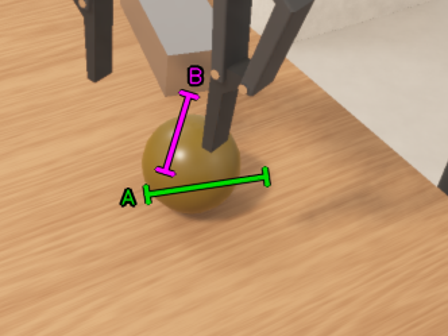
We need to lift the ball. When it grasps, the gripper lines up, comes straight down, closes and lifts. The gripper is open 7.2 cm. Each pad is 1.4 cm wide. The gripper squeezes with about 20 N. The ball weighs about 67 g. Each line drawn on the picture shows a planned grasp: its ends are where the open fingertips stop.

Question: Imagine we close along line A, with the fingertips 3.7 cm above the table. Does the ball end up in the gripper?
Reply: No
